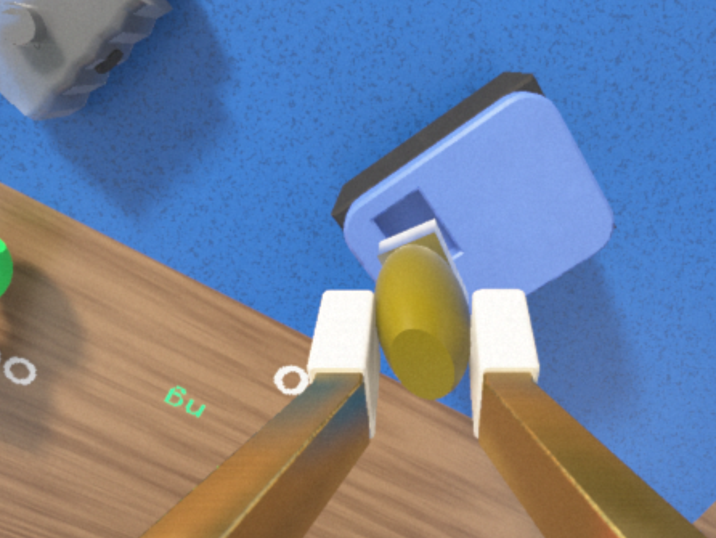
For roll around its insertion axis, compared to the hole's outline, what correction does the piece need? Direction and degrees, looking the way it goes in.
Counterclockwise 10°
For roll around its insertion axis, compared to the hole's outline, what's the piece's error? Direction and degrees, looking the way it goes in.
Clockwise 10°
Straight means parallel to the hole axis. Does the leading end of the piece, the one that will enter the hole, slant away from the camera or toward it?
toward
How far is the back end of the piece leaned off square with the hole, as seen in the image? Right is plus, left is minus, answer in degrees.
-4°
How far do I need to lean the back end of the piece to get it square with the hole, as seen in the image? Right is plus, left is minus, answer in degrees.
4°
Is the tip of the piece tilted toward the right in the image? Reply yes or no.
yes
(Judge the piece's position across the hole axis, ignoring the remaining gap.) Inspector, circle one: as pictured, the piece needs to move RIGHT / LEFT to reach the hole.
Left
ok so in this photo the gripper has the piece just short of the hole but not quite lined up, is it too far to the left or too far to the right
too far to the right
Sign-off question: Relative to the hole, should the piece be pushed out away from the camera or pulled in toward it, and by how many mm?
In toward the camera, 2 mm
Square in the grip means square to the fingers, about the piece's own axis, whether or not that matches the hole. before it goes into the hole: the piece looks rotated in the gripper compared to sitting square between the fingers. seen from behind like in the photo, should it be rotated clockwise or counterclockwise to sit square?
clockwise
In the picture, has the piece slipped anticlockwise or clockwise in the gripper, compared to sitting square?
anticlockwise
